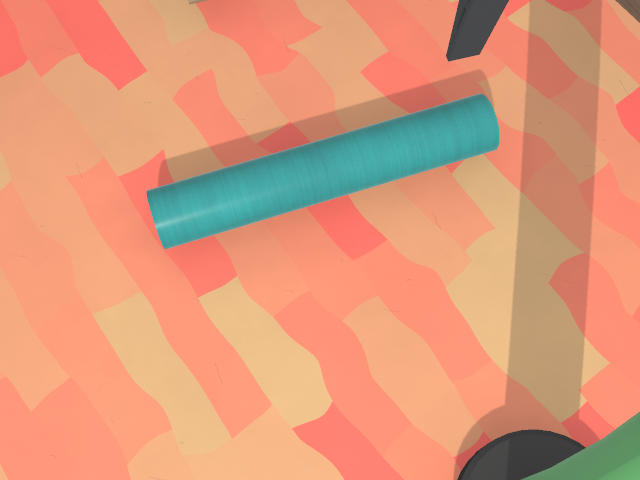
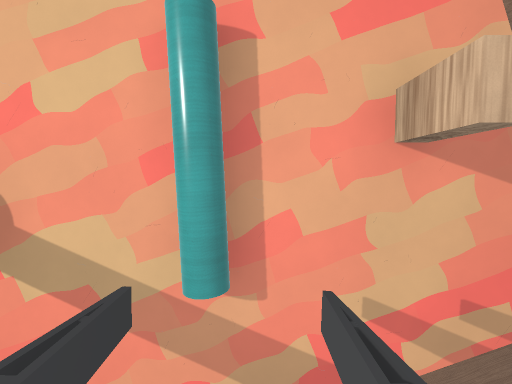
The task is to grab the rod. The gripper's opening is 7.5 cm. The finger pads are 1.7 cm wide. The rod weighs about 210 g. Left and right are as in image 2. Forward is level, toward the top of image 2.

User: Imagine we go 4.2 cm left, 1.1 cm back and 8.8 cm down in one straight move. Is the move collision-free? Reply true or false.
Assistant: true
